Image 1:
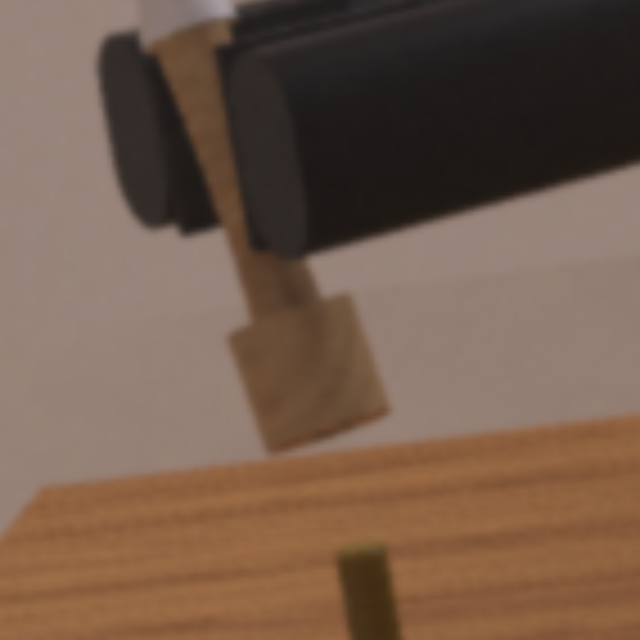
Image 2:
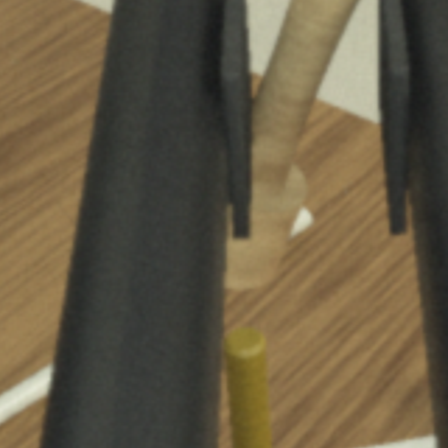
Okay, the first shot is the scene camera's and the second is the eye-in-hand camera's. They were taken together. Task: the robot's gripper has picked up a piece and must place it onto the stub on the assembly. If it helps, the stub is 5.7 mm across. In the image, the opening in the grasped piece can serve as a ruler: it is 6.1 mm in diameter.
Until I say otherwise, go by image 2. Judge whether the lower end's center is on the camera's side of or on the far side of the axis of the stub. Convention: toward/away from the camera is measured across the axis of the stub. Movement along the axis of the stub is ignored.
far side
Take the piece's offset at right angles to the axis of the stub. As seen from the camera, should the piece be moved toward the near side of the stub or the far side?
near
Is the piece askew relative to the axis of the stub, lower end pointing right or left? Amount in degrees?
20° left
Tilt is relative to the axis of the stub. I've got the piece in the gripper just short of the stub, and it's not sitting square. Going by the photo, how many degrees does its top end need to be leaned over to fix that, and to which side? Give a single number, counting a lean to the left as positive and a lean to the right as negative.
20°
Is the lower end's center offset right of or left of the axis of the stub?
left
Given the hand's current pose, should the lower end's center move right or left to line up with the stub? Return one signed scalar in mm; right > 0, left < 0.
2
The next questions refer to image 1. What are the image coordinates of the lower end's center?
(329, 433)
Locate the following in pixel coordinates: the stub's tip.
(359, 545)
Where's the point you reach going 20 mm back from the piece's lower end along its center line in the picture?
(268, 258)
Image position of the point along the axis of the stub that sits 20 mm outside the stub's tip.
(327, 367)
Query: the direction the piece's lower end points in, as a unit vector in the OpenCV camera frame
[0.33, 0.93, -0.17]
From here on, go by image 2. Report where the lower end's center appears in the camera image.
(223, 252)
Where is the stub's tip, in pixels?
(244, 338)
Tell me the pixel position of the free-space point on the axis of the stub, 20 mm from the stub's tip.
(236, 224)
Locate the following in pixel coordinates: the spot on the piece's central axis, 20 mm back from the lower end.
(270, 135)
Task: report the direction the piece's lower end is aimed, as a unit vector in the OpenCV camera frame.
[-0.32, 0.79, 0.52]
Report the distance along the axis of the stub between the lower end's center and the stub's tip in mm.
13 mm
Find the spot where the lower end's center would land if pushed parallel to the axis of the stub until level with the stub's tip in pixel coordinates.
(229, 328)
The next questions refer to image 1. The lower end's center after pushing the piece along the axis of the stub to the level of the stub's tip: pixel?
(351, 553)
